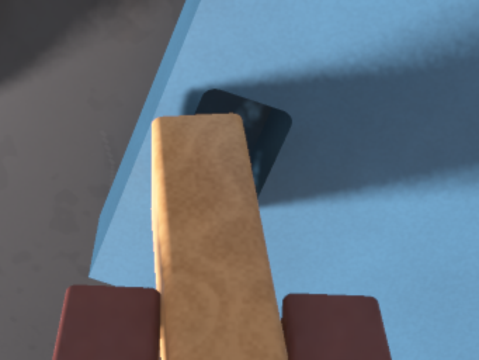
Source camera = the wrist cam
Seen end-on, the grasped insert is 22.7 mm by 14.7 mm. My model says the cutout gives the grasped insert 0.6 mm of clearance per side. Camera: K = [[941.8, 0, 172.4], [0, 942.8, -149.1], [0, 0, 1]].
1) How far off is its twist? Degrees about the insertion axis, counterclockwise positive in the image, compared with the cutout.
+19

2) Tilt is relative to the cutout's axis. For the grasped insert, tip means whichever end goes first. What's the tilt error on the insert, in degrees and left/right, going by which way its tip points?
7° left

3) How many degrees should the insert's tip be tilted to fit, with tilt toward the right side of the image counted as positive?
7°

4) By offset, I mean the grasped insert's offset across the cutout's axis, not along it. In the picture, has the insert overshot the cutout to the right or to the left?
It has overshot to the left.

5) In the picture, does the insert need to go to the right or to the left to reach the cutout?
It needs to go to the right.

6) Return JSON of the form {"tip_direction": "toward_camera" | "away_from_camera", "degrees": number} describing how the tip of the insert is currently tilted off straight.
{"tip_direction": "toward_camera", "degrees": 9}

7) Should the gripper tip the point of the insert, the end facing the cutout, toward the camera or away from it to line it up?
Away from it

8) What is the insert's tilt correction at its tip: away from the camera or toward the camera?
The tip needs 9° away from the camera.
